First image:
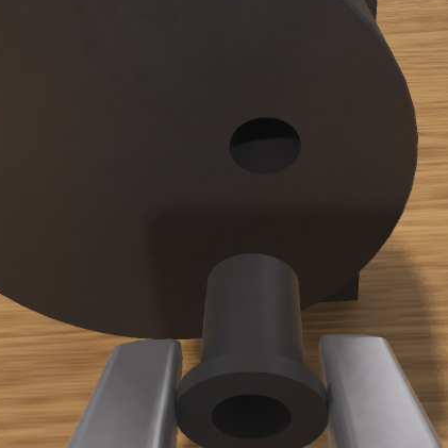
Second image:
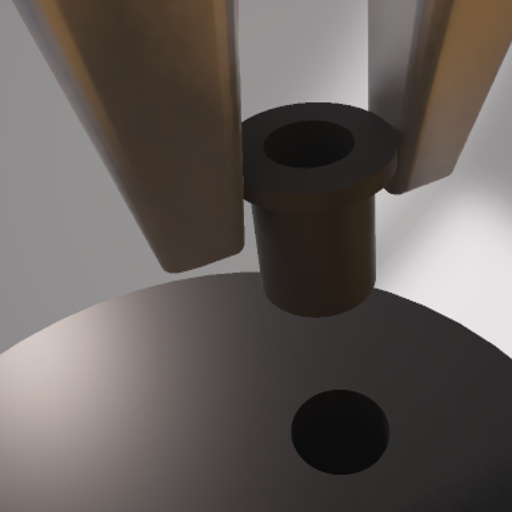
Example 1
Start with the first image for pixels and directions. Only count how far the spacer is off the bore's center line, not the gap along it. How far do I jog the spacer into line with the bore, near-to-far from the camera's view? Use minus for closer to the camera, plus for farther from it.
-0.8 mm
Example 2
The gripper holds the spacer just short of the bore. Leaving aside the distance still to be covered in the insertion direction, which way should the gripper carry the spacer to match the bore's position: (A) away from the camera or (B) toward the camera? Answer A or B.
B
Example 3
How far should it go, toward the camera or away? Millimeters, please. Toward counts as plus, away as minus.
+0.8 mm
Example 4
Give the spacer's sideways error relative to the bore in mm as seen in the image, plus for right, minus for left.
-2.9 mm
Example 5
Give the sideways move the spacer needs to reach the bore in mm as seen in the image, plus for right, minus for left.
+2.9 mm
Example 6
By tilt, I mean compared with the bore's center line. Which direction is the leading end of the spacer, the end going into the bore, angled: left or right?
right
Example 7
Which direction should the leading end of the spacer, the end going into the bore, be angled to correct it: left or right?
left
